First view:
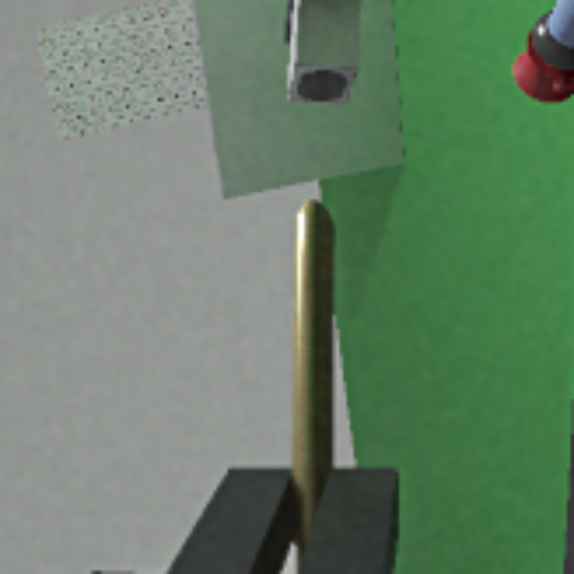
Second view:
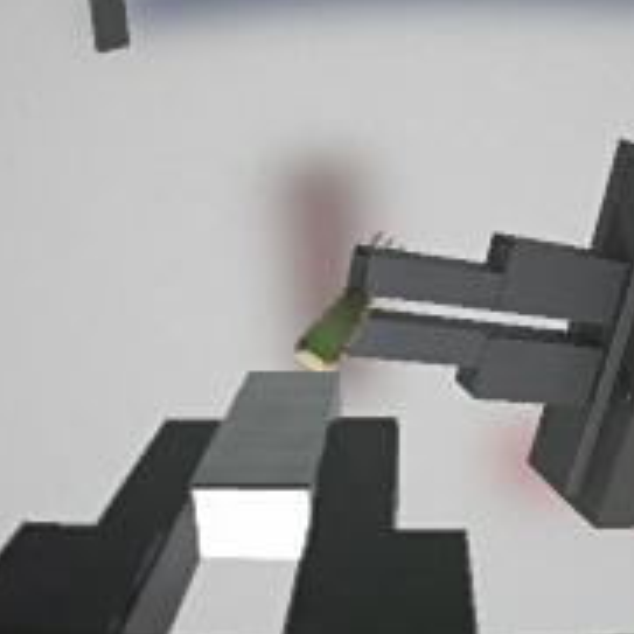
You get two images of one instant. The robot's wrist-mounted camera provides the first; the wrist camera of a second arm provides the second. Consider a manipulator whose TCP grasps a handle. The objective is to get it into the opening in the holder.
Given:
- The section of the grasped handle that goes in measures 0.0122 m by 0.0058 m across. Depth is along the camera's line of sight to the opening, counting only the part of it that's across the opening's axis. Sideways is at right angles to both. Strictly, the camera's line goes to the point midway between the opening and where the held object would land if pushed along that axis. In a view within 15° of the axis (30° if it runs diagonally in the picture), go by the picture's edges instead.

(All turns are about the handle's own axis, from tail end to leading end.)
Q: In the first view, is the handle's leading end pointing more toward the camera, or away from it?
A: Away
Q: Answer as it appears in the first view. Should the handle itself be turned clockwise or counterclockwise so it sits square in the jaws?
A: Clockwise
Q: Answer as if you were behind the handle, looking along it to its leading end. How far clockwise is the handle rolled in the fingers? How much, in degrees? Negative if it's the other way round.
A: -19
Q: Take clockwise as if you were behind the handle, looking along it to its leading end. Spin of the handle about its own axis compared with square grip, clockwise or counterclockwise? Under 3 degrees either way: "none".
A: Counterclockwise
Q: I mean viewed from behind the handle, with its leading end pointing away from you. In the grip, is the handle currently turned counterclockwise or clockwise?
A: Counterclockwise
